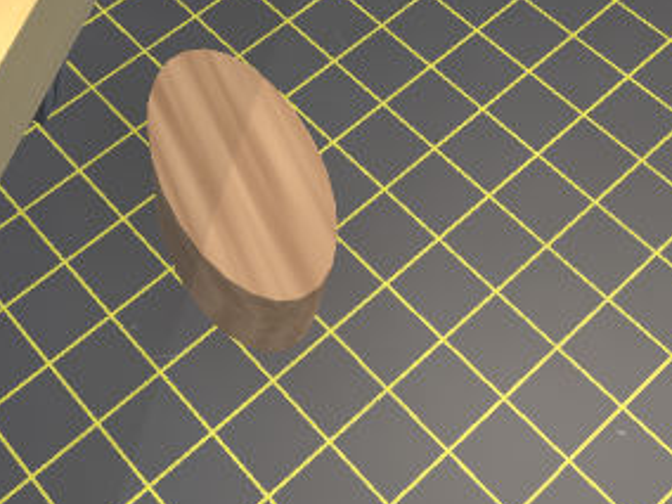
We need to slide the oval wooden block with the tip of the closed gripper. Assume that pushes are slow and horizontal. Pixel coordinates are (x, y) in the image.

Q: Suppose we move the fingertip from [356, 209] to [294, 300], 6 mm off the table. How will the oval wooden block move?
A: It slides, and turns clockwise by about 30° (seen from above).

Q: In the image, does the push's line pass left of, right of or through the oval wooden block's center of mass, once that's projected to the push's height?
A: Right of it

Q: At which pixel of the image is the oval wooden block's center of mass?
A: [236, 201]

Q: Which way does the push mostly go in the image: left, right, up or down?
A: down
